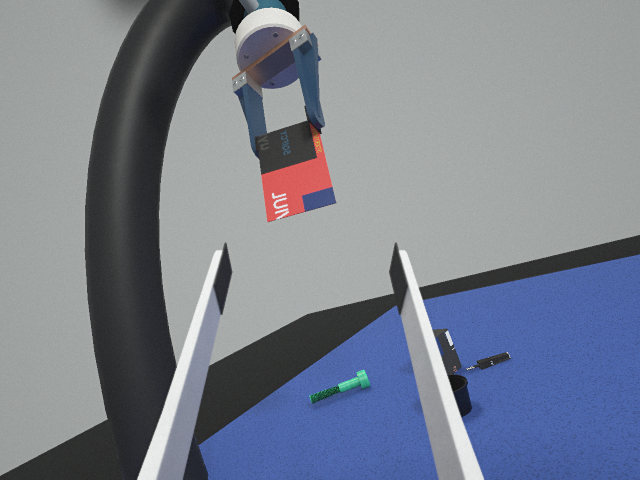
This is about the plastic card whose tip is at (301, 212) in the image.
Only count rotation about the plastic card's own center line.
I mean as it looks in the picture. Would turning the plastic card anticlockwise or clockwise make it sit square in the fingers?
Anticlockwise
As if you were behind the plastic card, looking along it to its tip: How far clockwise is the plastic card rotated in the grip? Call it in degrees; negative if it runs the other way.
-18
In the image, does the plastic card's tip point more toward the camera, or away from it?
Toward
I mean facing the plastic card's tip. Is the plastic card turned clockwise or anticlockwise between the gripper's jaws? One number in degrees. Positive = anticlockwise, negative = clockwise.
-18
